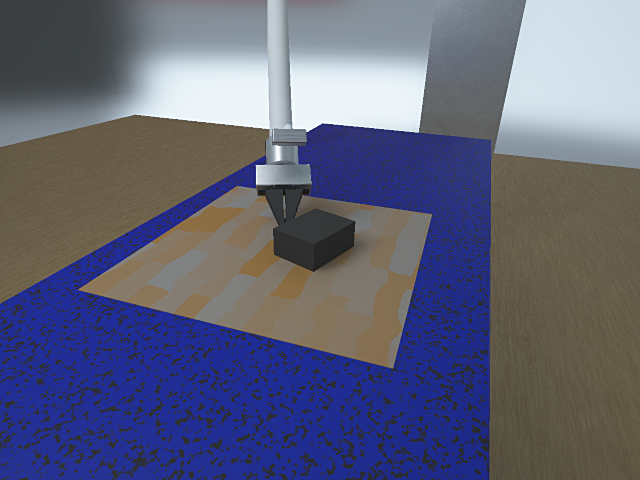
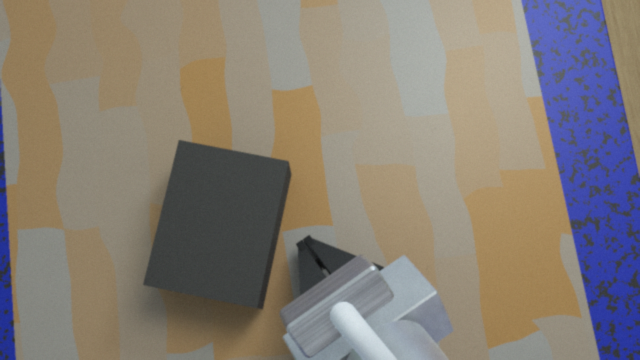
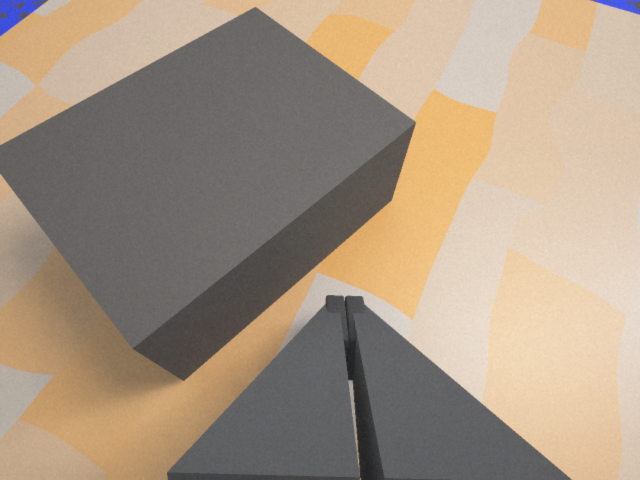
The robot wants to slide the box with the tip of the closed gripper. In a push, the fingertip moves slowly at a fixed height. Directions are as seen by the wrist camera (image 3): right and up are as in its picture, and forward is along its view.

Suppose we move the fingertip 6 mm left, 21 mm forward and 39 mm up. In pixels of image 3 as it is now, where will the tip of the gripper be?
(325, 204)

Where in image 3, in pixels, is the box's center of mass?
(222, 180)

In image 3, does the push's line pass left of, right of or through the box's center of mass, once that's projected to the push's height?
Right of it

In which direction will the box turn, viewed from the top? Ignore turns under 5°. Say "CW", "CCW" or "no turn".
CCW
